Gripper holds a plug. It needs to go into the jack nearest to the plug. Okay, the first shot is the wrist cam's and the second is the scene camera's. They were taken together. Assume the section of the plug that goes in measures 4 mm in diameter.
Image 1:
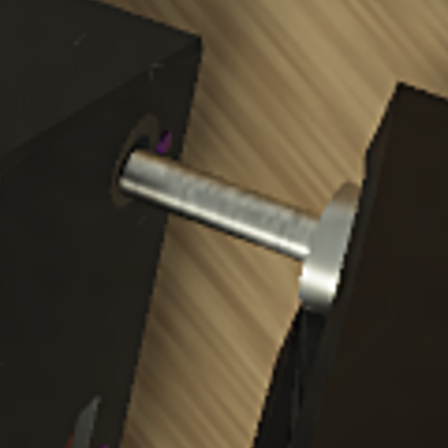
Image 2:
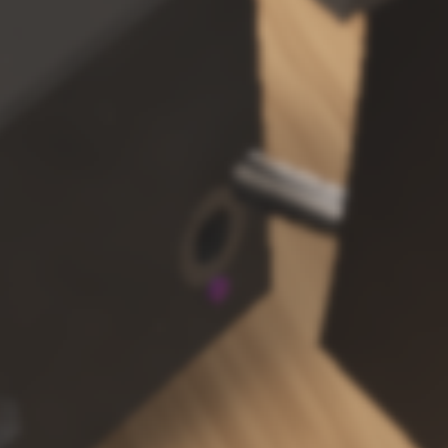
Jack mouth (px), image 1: [135, 160]
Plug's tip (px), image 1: [126, 169]
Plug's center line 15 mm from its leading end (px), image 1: [293, 231]
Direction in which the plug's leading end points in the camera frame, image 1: [-0.92, -0.28, 0.28]
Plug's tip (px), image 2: [240, 174]
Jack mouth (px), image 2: [212, 236]
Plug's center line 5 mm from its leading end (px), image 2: [293, 196]
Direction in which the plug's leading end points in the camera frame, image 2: [-0.82, -0.37, 0.44]
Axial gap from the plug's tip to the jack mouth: 2 mm
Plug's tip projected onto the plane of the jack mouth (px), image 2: [222, 167]
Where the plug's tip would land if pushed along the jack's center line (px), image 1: [108, 162]
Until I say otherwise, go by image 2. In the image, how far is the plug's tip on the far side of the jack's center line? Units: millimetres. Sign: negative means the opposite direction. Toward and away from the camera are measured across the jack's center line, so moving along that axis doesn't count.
-3
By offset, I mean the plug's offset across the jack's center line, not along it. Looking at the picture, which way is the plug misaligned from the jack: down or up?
Up
